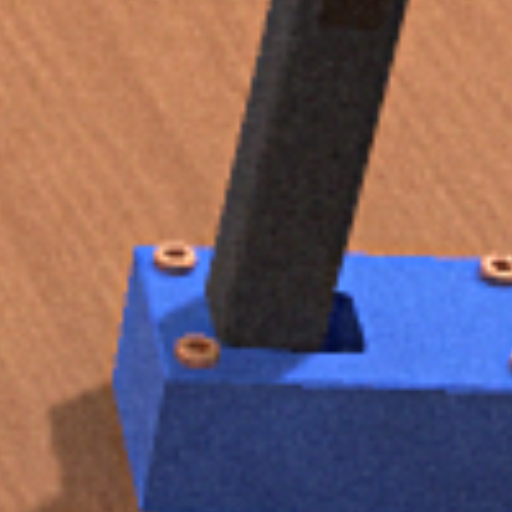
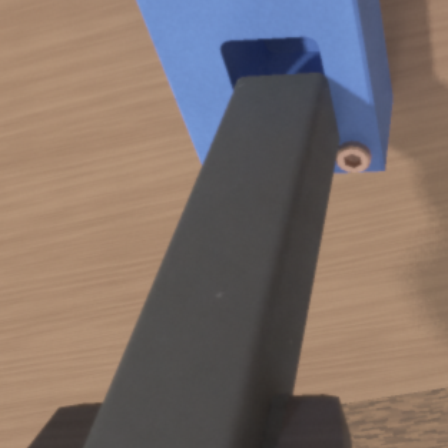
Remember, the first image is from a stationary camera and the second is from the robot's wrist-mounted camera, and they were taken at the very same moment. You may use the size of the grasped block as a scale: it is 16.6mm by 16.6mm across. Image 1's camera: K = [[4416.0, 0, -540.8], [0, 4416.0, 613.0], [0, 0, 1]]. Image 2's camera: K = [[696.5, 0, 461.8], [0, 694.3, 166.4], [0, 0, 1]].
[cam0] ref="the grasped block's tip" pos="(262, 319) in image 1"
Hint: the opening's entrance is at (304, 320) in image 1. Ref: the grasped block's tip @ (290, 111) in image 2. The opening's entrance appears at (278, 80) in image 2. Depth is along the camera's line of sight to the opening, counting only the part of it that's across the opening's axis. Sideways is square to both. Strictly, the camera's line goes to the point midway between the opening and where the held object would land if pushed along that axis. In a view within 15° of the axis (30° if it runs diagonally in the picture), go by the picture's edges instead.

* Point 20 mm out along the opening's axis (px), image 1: (325, 212)
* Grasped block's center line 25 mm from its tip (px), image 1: (294, 184)
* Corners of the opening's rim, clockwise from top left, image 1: (240, 287), (350, 291), (369, 354), (256, 350)
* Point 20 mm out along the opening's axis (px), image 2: (254, 151)
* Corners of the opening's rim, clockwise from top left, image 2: (216, 40), (316, 35), (334, 116), (242, 120)
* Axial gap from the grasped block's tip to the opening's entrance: 0.5 mm
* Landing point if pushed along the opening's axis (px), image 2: (290, 109)
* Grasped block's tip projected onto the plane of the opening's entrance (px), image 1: (261, 322)
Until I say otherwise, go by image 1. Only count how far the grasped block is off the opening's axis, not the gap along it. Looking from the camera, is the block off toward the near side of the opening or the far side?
Near side
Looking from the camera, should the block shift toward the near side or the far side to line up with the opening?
Far side
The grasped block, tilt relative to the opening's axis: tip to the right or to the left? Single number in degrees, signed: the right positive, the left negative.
-2
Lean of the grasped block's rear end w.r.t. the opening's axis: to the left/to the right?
Right
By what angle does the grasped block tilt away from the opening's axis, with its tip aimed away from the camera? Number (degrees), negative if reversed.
0
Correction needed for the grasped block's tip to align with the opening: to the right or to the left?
Right
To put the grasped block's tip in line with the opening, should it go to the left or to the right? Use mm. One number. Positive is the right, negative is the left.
6.3
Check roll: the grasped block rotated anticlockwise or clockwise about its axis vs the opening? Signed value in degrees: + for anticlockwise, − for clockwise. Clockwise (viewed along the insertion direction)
0
